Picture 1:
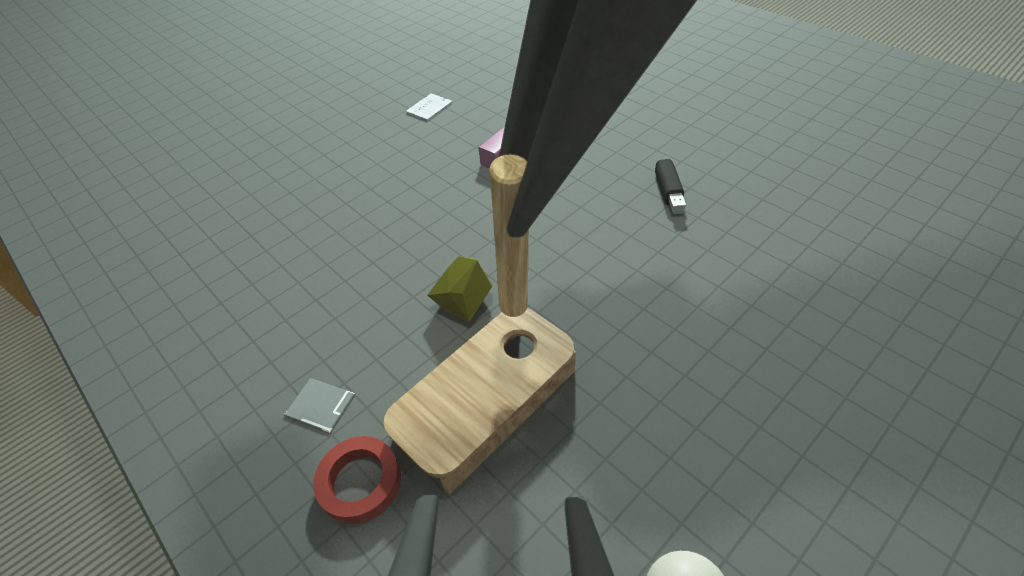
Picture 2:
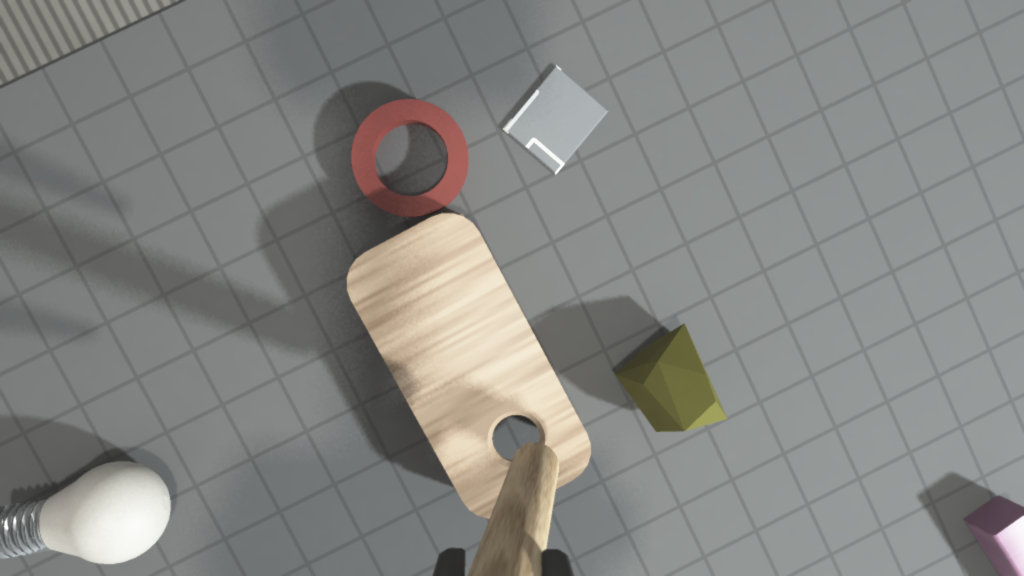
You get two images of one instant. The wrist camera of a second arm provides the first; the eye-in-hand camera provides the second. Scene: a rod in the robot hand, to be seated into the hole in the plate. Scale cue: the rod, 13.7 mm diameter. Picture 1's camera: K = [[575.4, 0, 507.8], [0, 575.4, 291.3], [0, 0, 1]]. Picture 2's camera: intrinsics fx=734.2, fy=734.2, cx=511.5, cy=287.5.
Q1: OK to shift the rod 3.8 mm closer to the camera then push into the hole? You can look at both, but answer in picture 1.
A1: Not yet. Tilt the rod's rear end 2 degrees left and 10 degrees farther from the camera, pivoting on its tip. Then make that move, and slide it straight in.
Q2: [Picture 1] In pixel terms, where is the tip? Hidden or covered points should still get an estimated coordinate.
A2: [513, 305]
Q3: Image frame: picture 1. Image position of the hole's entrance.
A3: [518, 344]
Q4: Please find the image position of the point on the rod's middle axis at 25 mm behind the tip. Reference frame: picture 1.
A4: [512, 277]
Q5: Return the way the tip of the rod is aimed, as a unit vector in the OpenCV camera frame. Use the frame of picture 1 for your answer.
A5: [0.02, 0.52, 0.85]
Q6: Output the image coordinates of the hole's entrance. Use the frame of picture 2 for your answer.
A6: [516, 439]
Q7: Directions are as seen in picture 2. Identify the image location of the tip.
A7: [535, 464]
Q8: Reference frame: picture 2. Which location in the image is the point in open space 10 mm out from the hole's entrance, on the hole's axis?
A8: [518, 448]
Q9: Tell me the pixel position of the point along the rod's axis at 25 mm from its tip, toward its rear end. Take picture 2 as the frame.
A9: [527, 493]
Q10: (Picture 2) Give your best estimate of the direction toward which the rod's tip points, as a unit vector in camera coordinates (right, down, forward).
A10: [0.11, -0.06, 0.99]
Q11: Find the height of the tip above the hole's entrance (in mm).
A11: 26.3
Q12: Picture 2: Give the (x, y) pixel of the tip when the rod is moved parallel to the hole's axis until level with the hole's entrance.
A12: [528, 440]
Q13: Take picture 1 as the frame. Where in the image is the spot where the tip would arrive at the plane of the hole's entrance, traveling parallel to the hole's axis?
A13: [516, 338]
